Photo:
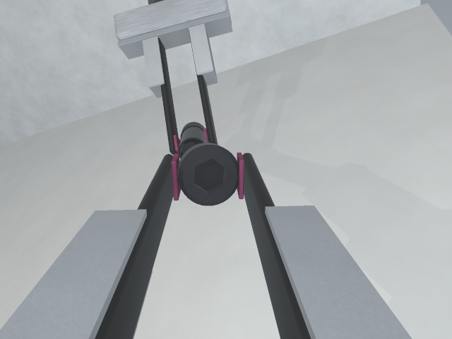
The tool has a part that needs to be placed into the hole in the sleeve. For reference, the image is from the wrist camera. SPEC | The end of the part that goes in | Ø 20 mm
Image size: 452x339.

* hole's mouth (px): (193,152)
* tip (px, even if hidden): (193,153)
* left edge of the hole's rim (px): (180,152)
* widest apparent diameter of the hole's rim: 26 px
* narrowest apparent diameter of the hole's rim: 25 px
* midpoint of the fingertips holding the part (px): (208,171)
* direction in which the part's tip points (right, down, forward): [-0.19, -0.17, 0.97]
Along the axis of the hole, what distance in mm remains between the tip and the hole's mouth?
Unclear from nearly end-on: roughly 0 to 23 mm. A side view would help.
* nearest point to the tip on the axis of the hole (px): (193,153)
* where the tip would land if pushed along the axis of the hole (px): (193,152)
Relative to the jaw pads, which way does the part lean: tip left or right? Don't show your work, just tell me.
left
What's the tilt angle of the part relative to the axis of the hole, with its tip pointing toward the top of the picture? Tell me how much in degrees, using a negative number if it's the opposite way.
-6
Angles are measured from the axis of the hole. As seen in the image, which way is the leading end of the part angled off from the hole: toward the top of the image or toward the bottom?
bottom
